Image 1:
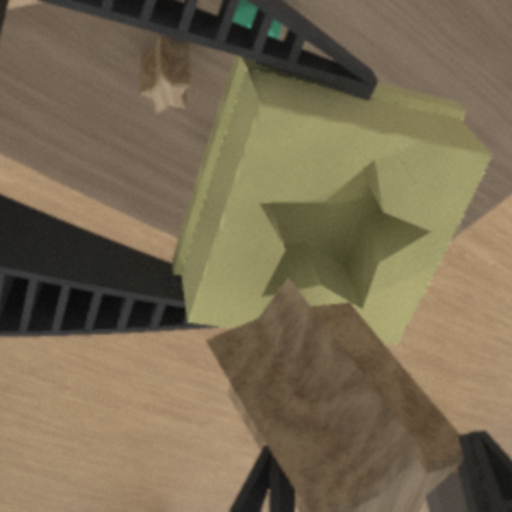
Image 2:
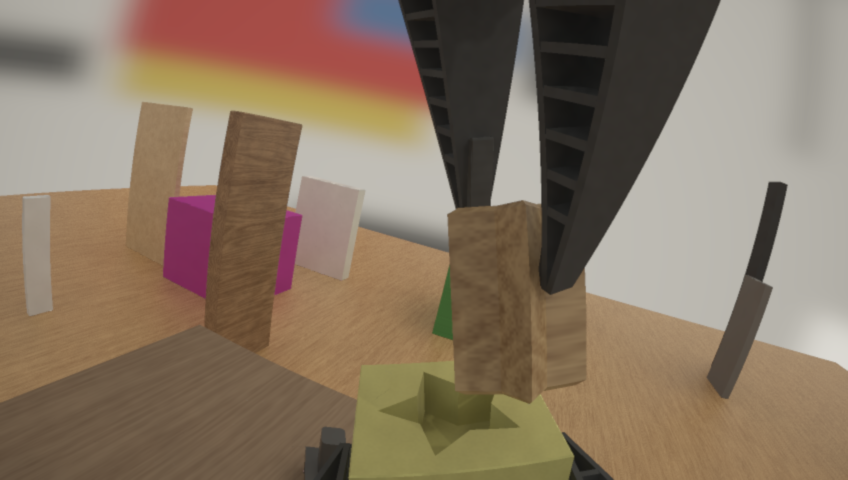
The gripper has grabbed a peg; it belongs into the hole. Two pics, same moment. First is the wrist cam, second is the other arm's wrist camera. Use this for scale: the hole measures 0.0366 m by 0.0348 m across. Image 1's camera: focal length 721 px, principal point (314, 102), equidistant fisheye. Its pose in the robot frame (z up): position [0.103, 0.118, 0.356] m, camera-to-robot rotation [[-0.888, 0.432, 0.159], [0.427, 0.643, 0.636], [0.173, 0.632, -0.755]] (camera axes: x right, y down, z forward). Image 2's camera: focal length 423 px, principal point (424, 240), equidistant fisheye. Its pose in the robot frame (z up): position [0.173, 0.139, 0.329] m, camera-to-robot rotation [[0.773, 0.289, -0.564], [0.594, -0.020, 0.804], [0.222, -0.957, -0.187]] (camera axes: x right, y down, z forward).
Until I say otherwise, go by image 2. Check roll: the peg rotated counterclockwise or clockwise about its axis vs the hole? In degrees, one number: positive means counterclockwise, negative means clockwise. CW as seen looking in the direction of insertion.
12
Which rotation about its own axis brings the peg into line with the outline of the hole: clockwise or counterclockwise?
clockwise
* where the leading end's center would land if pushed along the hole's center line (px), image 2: (514, 428)
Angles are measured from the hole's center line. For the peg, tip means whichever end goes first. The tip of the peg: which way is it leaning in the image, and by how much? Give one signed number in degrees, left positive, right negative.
-4°
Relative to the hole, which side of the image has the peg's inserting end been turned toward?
Right
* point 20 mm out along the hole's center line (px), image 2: (451, 340)
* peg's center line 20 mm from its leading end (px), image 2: (516, 298)
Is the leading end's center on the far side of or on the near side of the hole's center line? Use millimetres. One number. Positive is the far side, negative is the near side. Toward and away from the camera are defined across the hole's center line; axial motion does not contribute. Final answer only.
-8.0
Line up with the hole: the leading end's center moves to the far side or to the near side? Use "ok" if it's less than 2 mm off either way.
far side
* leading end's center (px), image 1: (274, 334)
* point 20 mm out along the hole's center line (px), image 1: (368, 310)
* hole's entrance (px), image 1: (339, 243)
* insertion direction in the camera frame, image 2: [0.02, 0.97, 0.25]
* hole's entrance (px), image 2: (451, 406)
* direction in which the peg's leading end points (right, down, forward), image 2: [0.05, 1.00, -0.05]
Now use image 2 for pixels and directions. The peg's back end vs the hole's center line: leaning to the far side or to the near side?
far side
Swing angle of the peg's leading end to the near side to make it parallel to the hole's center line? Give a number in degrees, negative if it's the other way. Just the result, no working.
-17
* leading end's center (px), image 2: (518, 385)
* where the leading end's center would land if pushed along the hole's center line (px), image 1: (263, 291)
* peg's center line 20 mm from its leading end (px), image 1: (329, 413)
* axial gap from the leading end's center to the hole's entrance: 12.9 mm
